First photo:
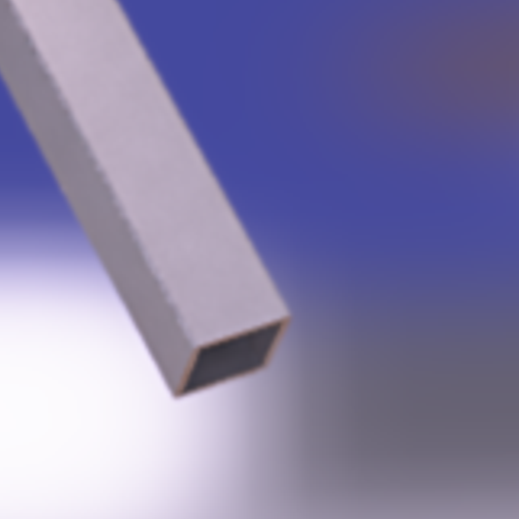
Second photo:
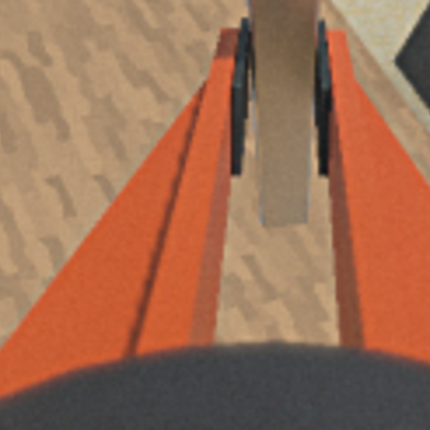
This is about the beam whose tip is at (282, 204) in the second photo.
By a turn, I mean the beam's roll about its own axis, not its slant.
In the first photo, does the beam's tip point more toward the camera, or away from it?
Toward
